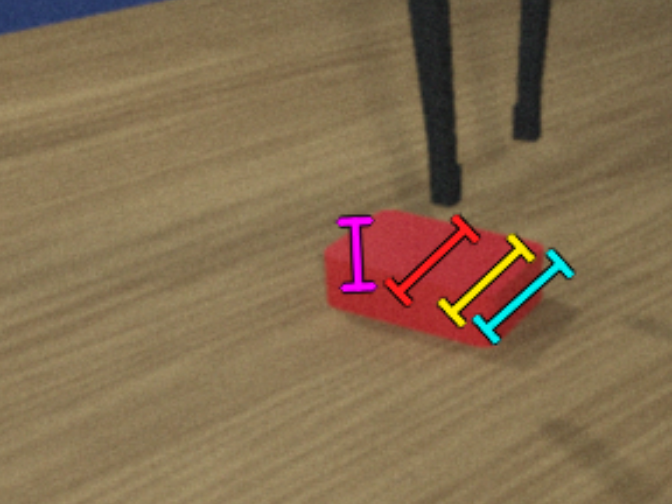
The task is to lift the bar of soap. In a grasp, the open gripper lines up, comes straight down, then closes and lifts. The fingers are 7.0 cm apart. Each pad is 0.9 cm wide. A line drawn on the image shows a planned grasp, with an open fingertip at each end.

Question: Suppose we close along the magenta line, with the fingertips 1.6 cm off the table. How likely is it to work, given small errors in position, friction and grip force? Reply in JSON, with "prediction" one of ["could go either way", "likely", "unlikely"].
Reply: {"prediction": "unlikely"}
